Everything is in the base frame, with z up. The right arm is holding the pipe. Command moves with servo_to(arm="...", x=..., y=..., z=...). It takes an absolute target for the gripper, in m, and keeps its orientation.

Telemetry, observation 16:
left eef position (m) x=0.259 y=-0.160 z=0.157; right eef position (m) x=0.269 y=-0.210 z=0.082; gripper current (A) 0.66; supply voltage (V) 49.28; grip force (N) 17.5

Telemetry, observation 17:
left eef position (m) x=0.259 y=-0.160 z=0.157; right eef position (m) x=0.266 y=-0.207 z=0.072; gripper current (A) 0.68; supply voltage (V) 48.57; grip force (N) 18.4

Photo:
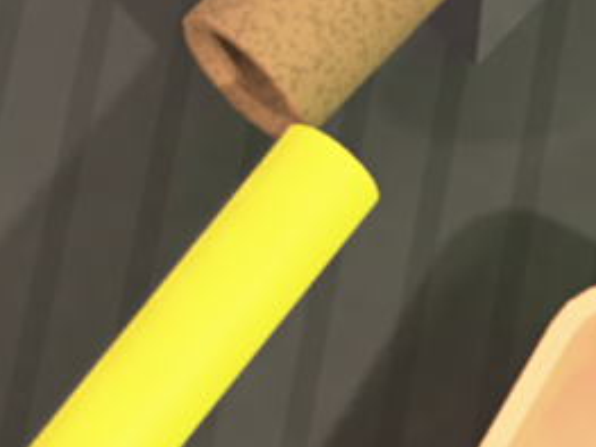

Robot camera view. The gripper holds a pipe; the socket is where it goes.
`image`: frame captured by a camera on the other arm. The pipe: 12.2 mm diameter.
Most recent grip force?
18.4 N
